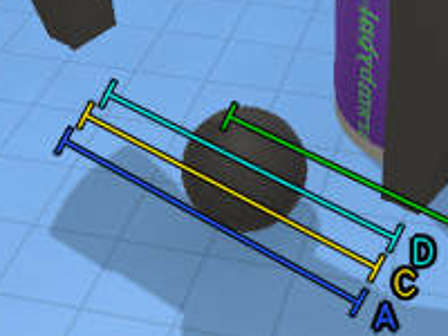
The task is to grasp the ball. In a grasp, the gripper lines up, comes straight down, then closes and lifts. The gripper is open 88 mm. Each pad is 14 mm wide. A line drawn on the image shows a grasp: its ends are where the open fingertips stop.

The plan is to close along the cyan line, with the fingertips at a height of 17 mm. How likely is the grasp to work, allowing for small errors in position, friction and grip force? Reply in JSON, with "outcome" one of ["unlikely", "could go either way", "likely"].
{"outcome": "likely"}
